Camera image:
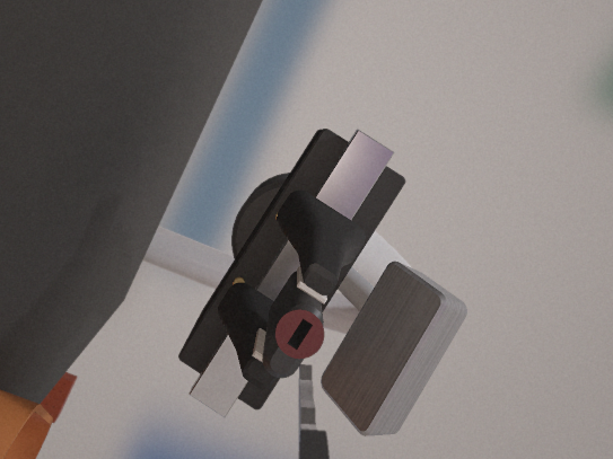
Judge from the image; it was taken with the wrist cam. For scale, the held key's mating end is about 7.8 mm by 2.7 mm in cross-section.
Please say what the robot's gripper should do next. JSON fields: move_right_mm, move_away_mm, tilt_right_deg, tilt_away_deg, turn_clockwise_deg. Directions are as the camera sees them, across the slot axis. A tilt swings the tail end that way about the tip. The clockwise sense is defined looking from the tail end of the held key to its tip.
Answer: {"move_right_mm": -1.0, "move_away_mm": 1.7, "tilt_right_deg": 0, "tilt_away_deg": 0, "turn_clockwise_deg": 29}
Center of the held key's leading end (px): (305, 371)
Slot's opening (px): (299, 334)
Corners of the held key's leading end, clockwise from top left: (299, 366), (311, 367), (310, 377), (298, 376)
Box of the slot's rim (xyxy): [286, 318, 313, 350]
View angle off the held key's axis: 28°
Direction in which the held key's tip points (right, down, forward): [0.02, 0.01, 1.00]
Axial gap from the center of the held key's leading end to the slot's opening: 23.4 mm
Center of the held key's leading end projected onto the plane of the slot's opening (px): (303, 328)
